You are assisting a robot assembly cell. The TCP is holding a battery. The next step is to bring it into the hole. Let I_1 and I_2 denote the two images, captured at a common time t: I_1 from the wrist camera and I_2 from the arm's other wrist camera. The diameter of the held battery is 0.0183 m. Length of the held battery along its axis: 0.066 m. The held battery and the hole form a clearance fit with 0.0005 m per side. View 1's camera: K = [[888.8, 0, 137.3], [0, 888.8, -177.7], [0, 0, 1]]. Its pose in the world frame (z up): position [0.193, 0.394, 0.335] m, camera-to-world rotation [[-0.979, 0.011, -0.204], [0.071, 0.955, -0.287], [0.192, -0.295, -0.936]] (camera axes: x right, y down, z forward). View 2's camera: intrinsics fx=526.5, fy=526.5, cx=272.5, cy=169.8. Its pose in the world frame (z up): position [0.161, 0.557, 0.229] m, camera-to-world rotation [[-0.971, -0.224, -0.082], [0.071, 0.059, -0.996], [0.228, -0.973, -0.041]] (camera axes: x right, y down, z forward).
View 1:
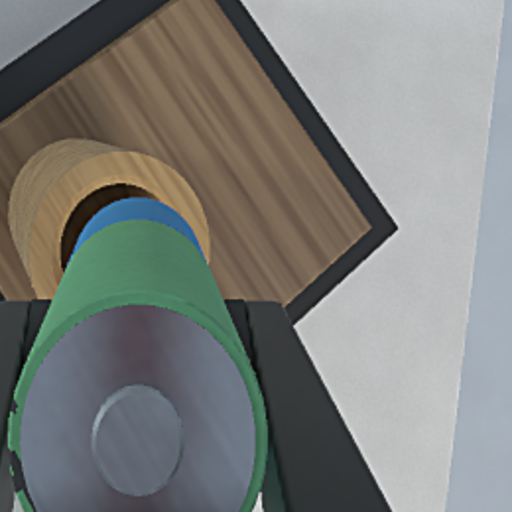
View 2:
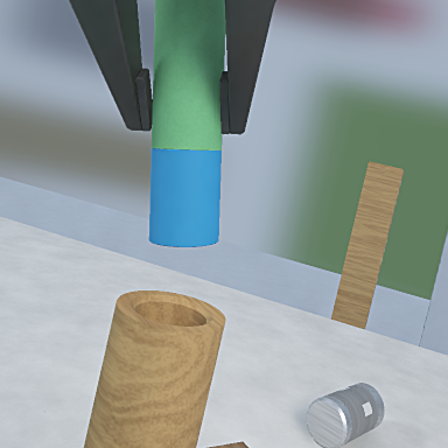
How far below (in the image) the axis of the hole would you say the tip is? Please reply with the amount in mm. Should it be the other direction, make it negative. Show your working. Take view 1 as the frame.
Tip at (137, 267), hole at (121, 249)
Gap along the axis ≈ 18.5 mm
Pushed straight in, it lands at (115, 247)
Its miss has a component of 1.9 px toward the top of the picture
Scale that way ≈ 6.89 px/mm
Offset = 1.9 / 6.89 = 0.3 mm
Answer: -0.3
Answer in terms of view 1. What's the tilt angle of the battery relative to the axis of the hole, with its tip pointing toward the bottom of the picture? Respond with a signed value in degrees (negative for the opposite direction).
0
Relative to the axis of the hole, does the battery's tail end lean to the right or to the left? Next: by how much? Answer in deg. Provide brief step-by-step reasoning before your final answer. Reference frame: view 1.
Tip at (137, 267)
50 mm back along its center line: (137, 372)
If it were straight, that would be at (247, 367)
The difference has a component of 107.6 px to the left
At about 11.22 px/mm, that's 107.6 / 11.22 = 9.6 mm
Its tail end leans asin(9.6 / 50) = 11° that way, so its tip points to the right
Answer: 11° left
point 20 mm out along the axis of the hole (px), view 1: (146, 271)
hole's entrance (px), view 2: (172, 309)
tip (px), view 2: (184, 241)
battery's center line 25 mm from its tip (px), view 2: (187, 147)
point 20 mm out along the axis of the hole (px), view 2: (188, 237)
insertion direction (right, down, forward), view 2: [-0.23, 0.97, 0.04]
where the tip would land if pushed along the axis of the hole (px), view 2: (168, 308)
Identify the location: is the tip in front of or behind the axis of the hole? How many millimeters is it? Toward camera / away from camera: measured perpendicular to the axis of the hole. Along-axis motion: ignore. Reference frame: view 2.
0.4 mm behind
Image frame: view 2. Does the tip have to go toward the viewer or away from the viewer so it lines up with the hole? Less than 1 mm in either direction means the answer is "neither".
neither
